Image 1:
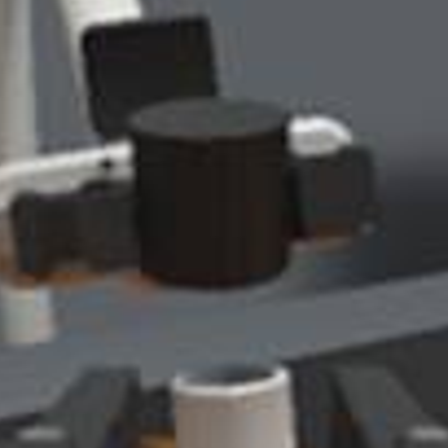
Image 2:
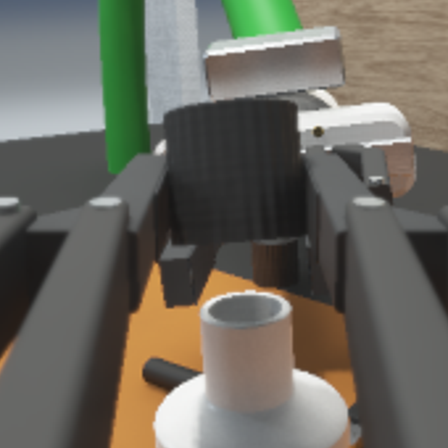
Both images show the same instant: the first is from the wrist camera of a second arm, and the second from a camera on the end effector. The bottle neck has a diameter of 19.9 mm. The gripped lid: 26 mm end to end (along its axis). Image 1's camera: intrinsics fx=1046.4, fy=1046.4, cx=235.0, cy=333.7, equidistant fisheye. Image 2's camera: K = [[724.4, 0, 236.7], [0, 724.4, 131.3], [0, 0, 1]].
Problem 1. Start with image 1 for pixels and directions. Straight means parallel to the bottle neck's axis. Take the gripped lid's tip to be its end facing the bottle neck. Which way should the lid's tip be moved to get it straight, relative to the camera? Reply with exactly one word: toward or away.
toward

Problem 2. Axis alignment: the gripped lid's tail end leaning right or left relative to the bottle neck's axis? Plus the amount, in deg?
3° right

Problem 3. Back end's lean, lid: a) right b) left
a

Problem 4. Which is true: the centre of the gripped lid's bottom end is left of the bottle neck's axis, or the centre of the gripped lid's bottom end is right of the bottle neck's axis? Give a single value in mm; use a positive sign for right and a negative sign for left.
-1.0

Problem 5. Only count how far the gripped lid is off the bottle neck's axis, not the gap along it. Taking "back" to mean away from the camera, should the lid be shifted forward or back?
forward
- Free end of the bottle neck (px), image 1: (229, 376)
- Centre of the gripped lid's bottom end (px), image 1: (214, 261)
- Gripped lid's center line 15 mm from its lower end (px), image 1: (211, 179)
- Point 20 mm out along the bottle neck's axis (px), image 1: (219, 258)
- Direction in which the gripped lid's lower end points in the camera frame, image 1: [0.02, 0.90, 0.44]
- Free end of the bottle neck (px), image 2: (245, 307)
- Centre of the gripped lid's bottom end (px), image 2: (240, 240)
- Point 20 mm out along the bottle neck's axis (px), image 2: (239, 218)
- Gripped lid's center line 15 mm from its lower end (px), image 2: (234, 165)
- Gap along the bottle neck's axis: 18.4 mm
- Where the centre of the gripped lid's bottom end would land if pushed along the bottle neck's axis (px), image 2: (245, 328)
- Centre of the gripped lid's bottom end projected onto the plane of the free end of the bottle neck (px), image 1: (222, 364)
